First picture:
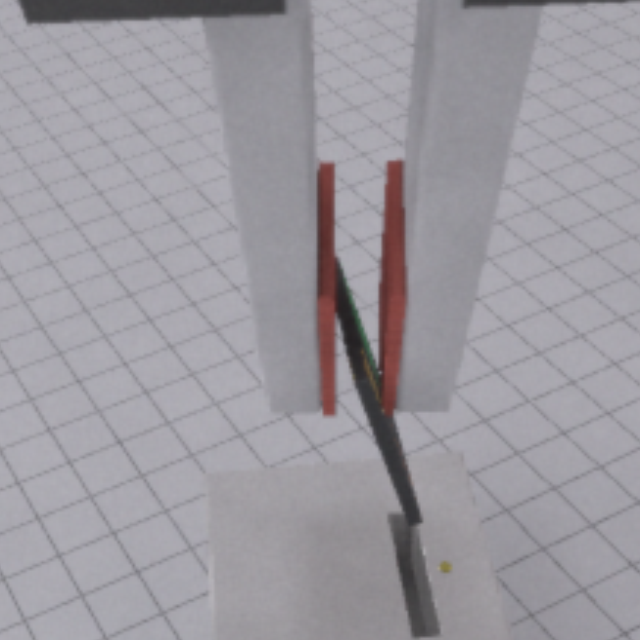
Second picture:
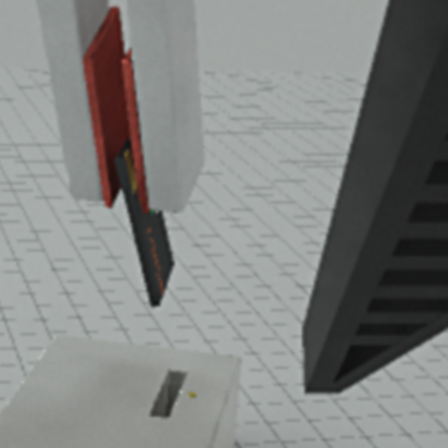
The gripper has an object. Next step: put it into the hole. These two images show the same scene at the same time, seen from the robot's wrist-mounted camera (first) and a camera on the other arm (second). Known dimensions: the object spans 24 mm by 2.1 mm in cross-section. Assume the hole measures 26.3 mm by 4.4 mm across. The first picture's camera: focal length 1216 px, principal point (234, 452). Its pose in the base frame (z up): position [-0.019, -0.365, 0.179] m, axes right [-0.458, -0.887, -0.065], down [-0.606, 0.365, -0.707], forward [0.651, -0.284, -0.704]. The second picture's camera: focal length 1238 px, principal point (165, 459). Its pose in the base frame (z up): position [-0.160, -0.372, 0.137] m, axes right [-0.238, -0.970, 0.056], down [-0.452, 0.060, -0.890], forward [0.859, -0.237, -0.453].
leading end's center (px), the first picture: (399, 463)
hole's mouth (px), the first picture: (413, 570)
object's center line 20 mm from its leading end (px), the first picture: (367, 376)
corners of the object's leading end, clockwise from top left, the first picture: (377, 408), (390, 404), (423, 523), (409, 527)
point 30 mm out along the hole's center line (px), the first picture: (421, 439)
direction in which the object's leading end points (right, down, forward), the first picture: [0.32, 0.61, 0.73]
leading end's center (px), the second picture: (163, 285)
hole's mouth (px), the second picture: (168, 392)
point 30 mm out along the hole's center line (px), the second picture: (176, 263)
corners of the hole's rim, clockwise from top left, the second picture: (169, 369), (187, 371), (168, 417), (148, 415)
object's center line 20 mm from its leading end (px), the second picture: (142, 197)
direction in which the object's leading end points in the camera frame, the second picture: [0.22, 0.86, 0.47]
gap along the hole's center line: 24.5 mm
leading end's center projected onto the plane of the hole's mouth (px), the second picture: (157, 389)
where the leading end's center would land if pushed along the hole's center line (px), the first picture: (395, 567)
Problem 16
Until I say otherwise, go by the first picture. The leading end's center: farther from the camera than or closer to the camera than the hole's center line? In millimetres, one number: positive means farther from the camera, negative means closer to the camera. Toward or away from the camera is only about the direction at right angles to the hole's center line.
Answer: 0.4
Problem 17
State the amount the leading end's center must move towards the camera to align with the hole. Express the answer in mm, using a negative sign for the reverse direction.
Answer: 0.4
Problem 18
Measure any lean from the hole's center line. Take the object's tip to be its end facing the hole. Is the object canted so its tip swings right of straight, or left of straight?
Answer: Right
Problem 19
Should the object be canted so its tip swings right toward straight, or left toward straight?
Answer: Left
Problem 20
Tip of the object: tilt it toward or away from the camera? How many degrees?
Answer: Toward, 7°
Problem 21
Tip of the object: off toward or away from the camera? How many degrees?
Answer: Away, 7°
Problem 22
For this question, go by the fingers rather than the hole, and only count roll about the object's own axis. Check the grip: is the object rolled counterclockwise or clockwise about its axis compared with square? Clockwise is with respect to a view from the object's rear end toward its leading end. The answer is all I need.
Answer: counterclockwise
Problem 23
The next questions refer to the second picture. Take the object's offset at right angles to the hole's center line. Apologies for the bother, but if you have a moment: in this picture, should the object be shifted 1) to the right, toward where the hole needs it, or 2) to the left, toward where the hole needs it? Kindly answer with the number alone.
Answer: 1
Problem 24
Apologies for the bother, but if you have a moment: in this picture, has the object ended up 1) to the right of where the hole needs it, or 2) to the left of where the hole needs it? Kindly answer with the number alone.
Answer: 2
